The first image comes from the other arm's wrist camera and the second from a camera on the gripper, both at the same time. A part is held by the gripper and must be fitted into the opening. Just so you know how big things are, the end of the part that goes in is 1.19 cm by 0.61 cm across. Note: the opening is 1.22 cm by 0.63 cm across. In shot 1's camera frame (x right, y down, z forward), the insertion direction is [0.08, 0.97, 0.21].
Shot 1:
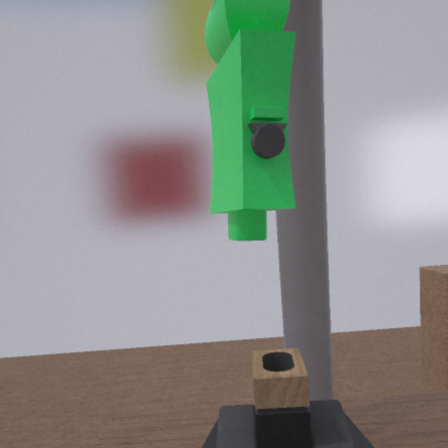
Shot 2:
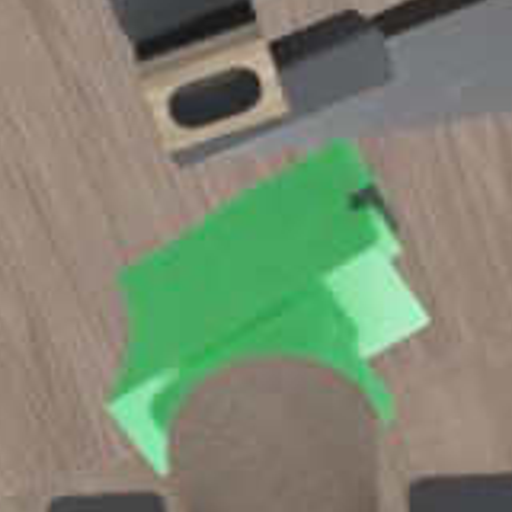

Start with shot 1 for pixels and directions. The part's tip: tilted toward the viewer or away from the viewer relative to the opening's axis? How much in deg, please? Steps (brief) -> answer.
Tip at [247, 239]
30 mm back along its center line: [244, 76]
If it were straight, that would be at [235, 74]
The difference has a component of 2.2 px away from the viewer
At about 1.35 px/mm, that's 2.2 / 1.35 = 1.6 mm
Its rear end leans asin(1.6 / 30) = 3° that way, so its tip points toward the viewer
Answer: Toward, 3°
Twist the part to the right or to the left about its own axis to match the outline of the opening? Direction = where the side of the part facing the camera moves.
Left
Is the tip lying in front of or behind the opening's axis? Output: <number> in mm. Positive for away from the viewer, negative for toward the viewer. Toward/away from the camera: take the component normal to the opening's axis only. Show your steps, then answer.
Shot 1: tip at [247, 239], opening at [277, 361]
Shot 2: tip at [248, 217], opening at [215, 98]
Let g be the gap along the axis, d the offset away from shot 1's camera, and s the offset to the right in shot 1
s ≈ -4.5 mm
In shot 1 it looks 23.7 mm out along the axis: 0.94 g + 0.33 d + 0.01 s = 23.7
In shot 2 it looks 0.2 mm across the axis (right is positive): -1.0 d - 0.07 s = 0.2
Solving: g = 25.2 mm, d = 0.1 mm
Answer: 0.1
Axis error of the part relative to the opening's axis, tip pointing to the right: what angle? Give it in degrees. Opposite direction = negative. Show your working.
Tip at [247, 239]
30 mm back along its center line: [244, 76]
If it were straight, that would be at [235, 74]
The difference has a component of 9.0 px to the right
At about 5.46 px/mm, that's 9.0 / 5.46 = 1.6 mm
Its rear end leans asin(1.6 / 30) = 3° that way, so its tip points to the left
Answer: -3
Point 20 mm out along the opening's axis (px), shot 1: [271, 264]
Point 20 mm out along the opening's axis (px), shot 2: [232, 163]
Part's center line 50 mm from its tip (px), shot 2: [278, 472]
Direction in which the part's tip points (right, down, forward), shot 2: [0.05, -0.38, 0.92]
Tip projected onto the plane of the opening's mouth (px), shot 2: [224, 130]
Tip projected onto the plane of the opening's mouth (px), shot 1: [255, 362]
